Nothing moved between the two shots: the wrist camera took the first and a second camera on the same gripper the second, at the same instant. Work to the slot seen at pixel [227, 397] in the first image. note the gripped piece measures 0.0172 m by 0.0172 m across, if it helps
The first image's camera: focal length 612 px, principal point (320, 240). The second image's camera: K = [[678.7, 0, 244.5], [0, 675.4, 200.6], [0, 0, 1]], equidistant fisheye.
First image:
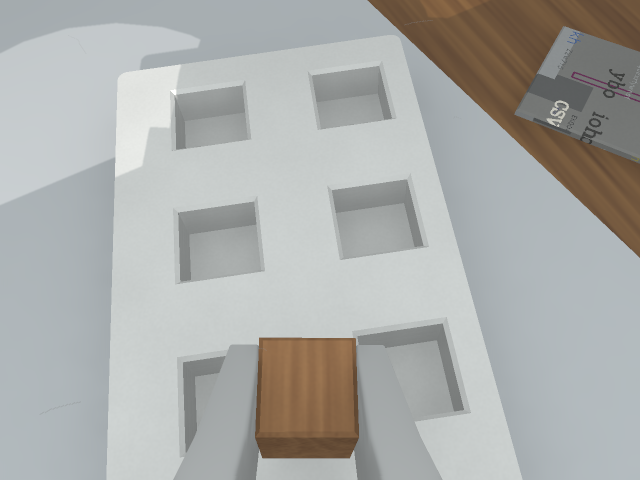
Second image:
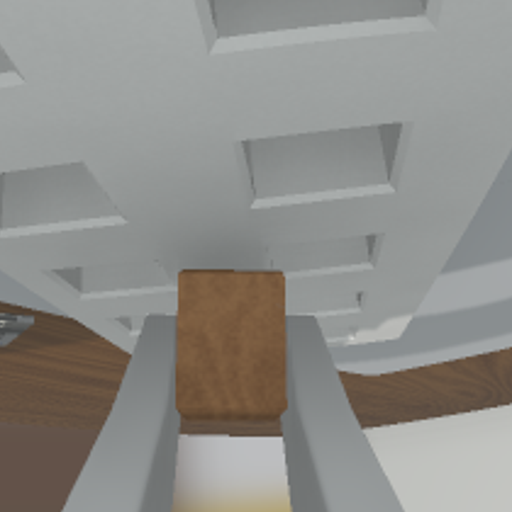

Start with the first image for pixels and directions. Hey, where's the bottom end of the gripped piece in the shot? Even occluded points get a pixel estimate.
(306, 414)
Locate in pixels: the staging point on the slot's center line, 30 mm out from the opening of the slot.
(195, 355)
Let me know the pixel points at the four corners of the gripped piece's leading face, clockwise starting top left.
(269, 377), (343, 377), (345, 454), (266, 455)
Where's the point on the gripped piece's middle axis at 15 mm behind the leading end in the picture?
(307, 396)
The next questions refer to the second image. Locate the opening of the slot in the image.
(322, 259)
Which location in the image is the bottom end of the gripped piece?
(231, 282)
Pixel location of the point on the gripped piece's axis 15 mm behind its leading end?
(230, 367)
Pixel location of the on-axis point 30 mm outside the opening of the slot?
(341, 420)
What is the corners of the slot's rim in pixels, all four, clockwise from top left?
(266, 248), (378, 235), (370, 267), (273, 279)
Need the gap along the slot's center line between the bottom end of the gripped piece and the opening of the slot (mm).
4.6
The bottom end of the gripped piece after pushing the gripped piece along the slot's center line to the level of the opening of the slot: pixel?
(229, 257)
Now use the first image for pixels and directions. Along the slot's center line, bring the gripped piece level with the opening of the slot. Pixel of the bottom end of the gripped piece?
(308, 419)
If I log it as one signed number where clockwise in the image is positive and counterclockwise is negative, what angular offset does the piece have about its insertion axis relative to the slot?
7.5°
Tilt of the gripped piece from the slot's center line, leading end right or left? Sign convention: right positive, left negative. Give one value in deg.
-4.7
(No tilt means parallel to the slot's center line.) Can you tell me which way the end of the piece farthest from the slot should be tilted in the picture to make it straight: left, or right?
Left
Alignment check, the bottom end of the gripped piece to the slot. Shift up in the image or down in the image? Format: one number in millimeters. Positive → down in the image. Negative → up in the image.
-4.8
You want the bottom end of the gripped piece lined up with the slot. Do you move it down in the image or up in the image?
Up
